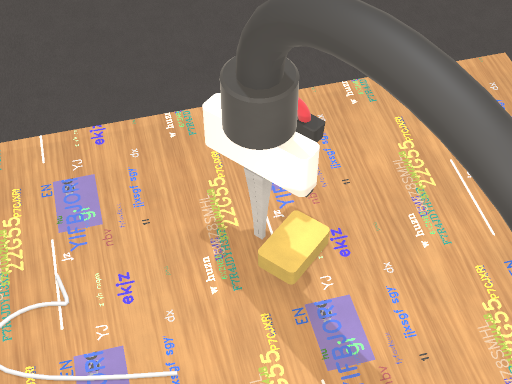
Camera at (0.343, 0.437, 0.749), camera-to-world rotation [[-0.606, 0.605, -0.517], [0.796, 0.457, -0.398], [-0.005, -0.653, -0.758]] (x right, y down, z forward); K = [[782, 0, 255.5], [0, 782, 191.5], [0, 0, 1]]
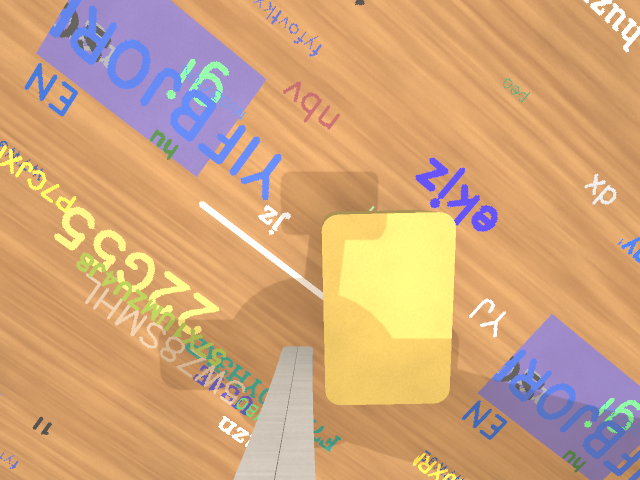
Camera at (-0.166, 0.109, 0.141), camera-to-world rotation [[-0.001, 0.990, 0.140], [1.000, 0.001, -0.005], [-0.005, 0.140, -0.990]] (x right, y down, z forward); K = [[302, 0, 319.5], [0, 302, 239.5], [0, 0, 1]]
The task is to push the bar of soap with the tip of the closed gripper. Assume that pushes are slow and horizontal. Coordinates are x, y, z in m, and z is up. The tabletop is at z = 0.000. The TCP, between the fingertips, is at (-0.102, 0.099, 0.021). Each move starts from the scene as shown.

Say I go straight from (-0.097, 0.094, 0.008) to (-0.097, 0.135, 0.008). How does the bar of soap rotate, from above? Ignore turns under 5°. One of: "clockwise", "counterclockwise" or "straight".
counterclockwise

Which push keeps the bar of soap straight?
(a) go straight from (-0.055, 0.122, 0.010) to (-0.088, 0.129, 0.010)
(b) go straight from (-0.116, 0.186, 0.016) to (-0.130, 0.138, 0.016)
(a)

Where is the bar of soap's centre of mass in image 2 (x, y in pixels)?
(382, 303)

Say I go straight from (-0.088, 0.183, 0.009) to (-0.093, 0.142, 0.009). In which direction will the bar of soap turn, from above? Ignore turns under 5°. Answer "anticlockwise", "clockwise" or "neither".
clockwise

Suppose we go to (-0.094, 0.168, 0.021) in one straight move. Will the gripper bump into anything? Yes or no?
Yes

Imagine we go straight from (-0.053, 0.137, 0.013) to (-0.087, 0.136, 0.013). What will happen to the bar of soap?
It slides along with almost no turn.

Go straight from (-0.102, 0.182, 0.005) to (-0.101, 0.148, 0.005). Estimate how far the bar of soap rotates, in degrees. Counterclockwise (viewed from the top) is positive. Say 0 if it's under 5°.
-18

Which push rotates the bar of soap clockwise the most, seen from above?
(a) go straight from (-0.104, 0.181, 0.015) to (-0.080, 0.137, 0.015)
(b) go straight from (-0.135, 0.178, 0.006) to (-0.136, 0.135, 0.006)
(a)

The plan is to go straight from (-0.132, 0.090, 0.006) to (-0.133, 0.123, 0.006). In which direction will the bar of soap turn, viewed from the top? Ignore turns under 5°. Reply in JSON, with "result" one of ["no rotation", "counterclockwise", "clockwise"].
{"result": "clockwise"}

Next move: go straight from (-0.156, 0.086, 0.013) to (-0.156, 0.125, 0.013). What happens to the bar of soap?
It slides, and turns clockwise by about 20° (seen from above).

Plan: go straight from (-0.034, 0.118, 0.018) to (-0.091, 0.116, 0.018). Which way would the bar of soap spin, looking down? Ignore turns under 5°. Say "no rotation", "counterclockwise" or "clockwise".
clockwise

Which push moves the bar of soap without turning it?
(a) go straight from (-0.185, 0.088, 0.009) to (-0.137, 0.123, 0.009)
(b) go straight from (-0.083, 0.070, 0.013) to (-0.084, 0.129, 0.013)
(a)
